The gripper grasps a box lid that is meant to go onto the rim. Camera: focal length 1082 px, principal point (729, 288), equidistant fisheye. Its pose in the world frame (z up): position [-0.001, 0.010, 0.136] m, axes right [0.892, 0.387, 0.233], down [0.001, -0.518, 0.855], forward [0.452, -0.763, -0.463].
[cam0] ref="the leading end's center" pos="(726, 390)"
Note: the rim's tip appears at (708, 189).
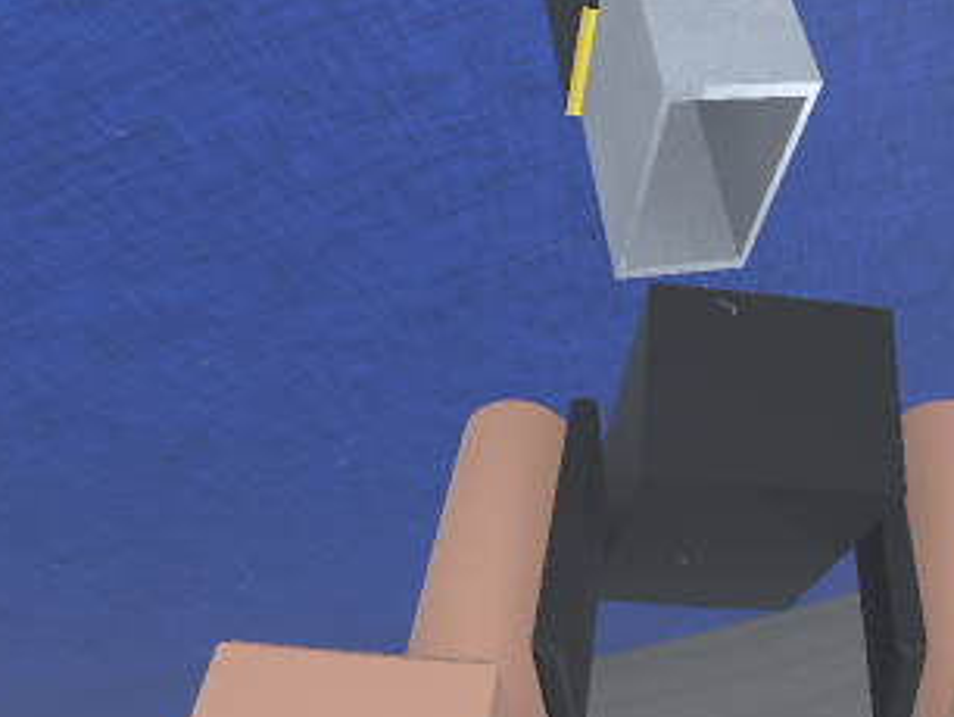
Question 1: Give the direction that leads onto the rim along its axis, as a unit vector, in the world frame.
[0.00, 0.00, -1.00]
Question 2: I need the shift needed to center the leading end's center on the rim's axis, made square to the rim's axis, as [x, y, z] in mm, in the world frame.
[-2.0, 10.1, 0.0]
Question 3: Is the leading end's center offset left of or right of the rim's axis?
left
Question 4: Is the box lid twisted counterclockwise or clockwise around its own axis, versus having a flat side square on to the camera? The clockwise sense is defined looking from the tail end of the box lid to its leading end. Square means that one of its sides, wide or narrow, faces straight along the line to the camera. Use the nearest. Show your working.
Across its leading end, its midline runs from (620, 379) to (829, 399)
Square to the camera, that would run from (620, 389) to (833, 389)
So it's rolled about 12° clockwise
Answer: clockwise
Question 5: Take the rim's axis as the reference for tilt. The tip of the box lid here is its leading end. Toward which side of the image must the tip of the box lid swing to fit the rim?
Left
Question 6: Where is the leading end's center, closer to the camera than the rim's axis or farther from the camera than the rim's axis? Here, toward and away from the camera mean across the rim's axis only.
farther
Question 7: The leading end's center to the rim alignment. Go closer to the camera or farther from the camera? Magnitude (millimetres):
closer, 9.7 mm
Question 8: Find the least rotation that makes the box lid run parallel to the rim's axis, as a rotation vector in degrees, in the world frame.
[-3, 14, 0]
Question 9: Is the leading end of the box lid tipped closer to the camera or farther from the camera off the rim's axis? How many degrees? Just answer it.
farther, 5°
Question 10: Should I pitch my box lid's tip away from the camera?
No.
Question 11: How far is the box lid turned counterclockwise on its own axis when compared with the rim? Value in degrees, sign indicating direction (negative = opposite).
0
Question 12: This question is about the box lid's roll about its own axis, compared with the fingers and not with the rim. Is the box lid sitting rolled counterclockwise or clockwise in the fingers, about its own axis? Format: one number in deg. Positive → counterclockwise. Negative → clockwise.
-12
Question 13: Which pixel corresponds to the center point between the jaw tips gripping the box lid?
(729, 456)
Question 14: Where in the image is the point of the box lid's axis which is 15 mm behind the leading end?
(726, 540)
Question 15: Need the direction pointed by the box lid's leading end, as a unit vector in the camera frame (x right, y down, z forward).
[0.00, -0.85, 0.52]
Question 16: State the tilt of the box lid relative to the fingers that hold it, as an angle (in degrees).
24°
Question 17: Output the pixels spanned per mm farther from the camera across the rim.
5.8
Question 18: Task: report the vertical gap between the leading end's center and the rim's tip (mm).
16.0 mm
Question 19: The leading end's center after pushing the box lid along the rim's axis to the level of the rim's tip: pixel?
(690, 248)
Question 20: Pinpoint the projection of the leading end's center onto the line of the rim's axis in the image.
(750, 339)
